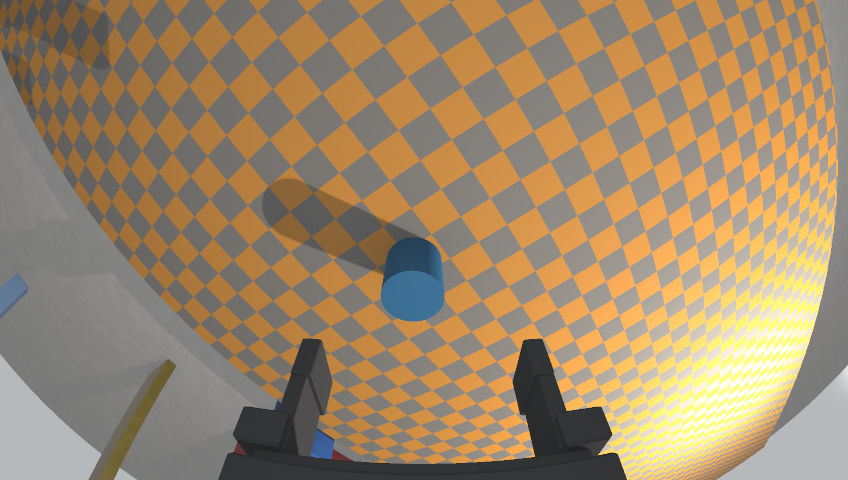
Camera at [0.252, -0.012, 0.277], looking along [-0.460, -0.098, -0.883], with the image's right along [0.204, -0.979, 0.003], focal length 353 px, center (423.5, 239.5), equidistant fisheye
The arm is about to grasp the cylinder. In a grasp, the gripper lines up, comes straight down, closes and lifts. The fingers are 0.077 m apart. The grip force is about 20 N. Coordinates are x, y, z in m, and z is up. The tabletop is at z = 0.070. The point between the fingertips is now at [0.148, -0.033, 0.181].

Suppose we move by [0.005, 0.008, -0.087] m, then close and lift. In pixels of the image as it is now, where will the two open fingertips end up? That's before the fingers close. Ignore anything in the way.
[346, 244] and [475, 244]

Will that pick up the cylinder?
No

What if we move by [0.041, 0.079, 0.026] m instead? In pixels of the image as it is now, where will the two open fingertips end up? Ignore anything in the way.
[106, 277] and [302, 290]

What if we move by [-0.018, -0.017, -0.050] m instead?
[375, 322] and [514, 321]

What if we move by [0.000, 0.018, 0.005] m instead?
[282, 361] and [476, 367]

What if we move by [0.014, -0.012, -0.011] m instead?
[362, 324] and [548, 322]

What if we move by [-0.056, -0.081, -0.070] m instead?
[465, 356] and [570, 350]

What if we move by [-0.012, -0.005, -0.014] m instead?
[343, 357] and [510, 357]

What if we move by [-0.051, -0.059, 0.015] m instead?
[440, 464] and [584, 449]

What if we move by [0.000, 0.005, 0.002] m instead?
[315, 362] and [507, 364]
